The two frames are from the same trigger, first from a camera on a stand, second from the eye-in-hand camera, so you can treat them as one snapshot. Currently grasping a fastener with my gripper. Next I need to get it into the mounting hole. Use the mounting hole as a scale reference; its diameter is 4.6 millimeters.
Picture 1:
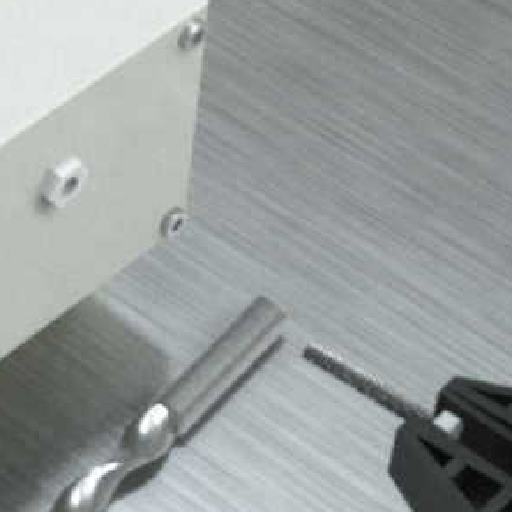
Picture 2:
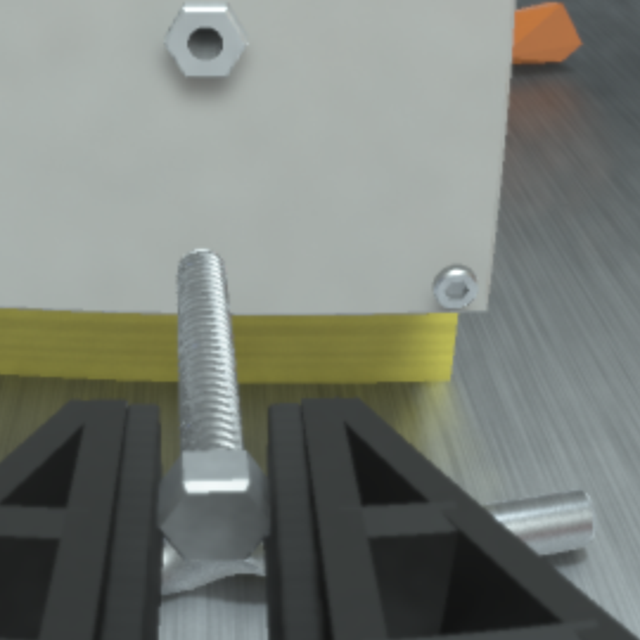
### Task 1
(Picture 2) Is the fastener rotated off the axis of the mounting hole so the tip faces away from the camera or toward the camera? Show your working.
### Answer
If it were straight, the fastener would be seen about 30° from end-on
It's seen about 29° from end-on
Its rear end leans 30 - 29 = 1° toward the camera, so its tip points away from the camera
Answer: away
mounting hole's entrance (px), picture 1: (69,186)
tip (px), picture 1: (306,348)
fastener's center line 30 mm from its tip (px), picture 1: (447,434)
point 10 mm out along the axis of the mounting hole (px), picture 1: (107,214)
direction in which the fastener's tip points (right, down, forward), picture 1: [-0.73, -0.47, 0.50]
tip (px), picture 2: (201,268)
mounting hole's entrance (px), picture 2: (205,43)
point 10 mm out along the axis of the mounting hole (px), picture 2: (201,70)
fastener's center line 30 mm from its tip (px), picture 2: (215,514)
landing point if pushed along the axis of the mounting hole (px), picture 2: (222,43)
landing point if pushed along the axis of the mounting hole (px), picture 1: (78,180)
